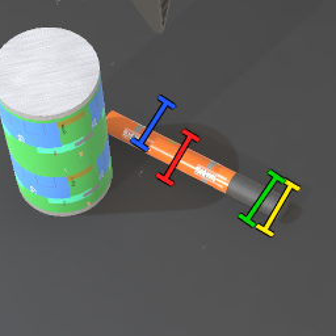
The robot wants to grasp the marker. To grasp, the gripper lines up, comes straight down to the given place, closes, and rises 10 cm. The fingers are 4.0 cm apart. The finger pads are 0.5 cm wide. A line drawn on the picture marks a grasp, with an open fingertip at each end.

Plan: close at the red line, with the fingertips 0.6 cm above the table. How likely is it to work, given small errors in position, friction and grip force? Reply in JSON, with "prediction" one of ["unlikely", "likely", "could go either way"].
{"prediction": "likely"}
